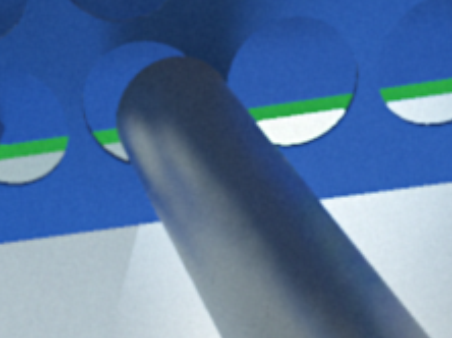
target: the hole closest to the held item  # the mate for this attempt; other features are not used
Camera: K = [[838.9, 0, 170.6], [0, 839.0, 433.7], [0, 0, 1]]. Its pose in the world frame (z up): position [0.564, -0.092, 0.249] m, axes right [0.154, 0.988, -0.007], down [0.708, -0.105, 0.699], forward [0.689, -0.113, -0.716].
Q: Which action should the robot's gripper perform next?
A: Tilt the held item's back end 16 degrees left, pivoting on its tip. Move the held item 5 mm left. Then slide it straight in.
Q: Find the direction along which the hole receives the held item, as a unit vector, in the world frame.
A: [0.00, 0.00, -1.00]
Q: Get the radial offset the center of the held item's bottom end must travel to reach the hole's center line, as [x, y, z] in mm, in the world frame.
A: [-0.8, -5.4, 0.0]
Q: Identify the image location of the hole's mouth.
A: (146, 107)
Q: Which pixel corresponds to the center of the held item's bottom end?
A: (171, 113)
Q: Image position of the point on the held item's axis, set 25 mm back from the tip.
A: (206, 167)
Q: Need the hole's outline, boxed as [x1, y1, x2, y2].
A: [82, 41, 209, 167]
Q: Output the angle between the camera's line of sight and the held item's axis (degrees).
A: 28
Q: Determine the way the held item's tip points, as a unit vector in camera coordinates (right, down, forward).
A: [-0.27, -0.68, 0.69]
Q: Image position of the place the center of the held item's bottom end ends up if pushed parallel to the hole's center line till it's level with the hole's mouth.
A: (171, 107)
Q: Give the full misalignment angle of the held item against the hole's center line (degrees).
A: 16
